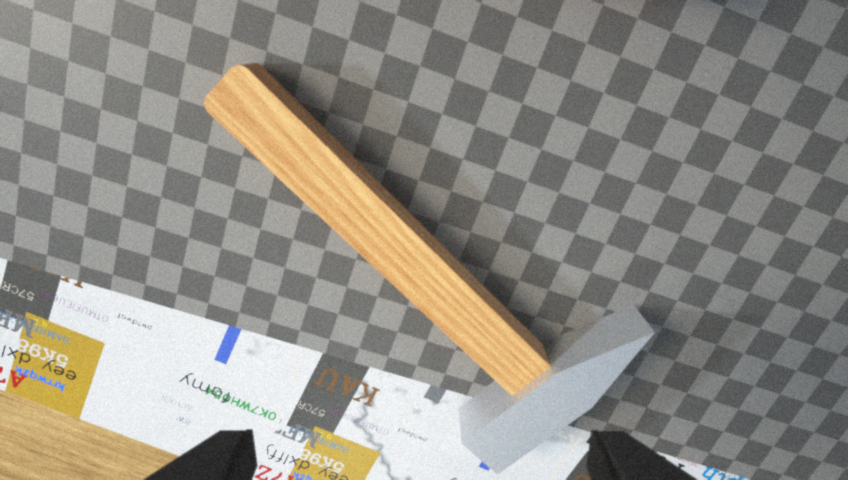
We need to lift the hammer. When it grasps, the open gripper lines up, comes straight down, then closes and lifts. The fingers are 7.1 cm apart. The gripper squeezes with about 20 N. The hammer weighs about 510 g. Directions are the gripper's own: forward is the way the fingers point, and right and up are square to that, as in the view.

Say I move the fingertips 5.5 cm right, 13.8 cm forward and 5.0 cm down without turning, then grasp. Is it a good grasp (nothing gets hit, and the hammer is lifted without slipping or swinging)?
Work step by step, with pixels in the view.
Open fingertips: [464, 326] and [610, 326]
Their height above the table: 0.7 cm
Way in: a finger hits the hammer at [625, 357].
Answer: No.
